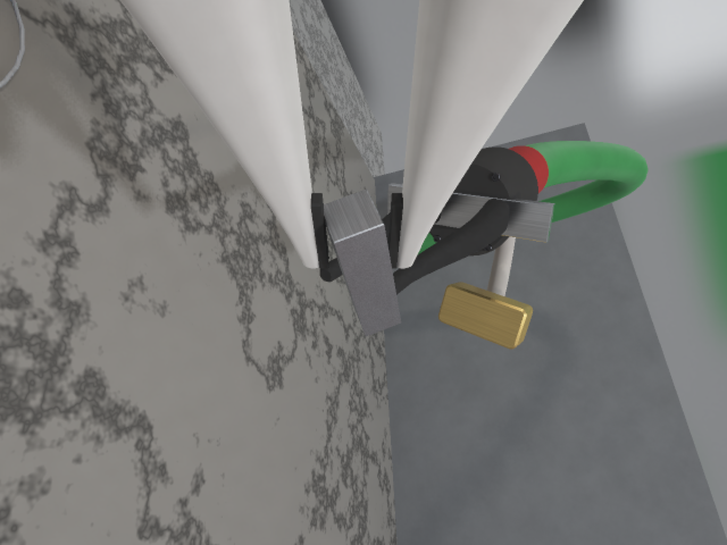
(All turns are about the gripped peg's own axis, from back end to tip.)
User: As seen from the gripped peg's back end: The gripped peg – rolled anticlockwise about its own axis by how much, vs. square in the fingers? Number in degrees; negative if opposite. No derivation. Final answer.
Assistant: +19.4
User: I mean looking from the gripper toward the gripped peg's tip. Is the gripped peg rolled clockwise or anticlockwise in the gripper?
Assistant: anticlockwise
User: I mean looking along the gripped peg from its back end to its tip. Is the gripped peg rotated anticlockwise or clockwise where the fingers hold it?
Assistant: anticlockwise
